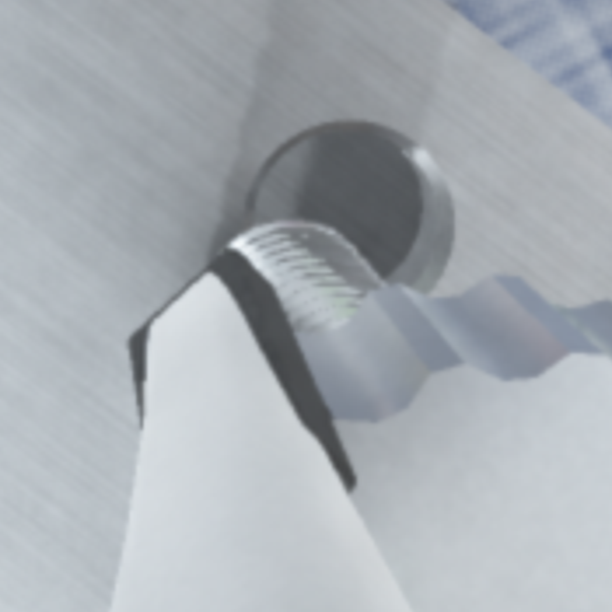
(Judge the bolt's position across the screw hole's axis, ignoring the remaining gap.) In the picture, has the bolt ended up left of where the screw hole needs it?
Yes
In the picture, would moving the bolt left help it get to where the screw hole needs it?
No
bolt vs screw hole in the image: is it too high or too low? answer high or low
low
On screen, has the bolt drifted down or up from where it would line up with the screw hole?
Down
